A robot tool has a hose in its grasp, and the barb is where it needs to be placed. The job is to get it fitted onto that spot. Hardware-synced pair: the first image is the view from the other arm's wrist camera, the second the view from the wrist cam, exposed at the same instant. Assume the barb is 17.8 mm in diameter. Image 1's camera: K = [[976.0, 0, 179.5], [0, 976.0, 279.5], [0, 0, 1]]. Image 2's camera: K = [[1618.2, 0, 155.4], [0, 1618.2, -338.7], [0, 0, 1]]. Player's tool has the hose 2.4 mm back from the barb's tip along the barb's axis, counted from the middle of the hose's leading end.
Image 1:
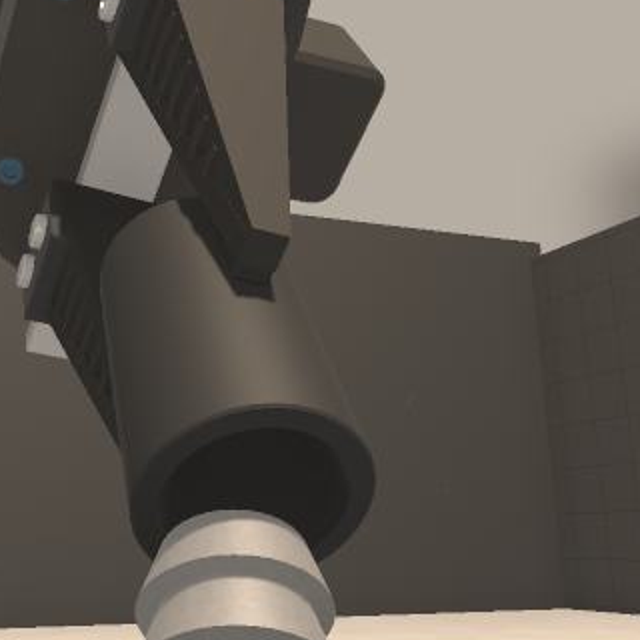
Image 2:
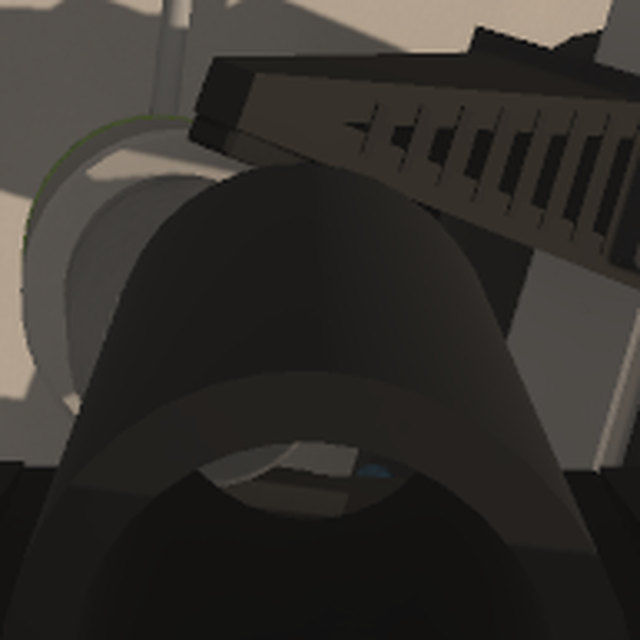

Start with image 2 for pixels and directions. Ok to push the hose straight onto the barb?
Not yet. Tilt the hose's rear end 8° right and 7° up in the image, pivoting on its leading end. Move the hose 5.2 mm left. Then slide it straight on.
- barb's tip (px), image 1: (233, 557)
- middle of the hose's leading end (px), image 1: (254, 503)
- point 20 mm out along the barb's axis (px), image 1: (230, 404)
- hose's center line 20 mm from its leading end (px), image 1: (217, 372)
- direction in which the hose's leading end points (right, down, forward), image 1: [0.14, 0.53, -0.84]
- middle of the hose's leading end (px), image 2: (304, 360)
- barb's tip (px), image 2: (213, 356)
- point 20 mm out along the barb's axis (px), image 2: (255, 431)
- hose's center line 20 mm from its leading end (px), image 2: (308, 492)
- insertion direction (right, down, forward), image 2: [-0.07, 0.23, 0.97]
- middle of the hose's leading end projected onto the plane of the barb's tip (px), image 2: (297, 352)
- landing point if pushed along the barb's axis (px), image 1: (255, 524)
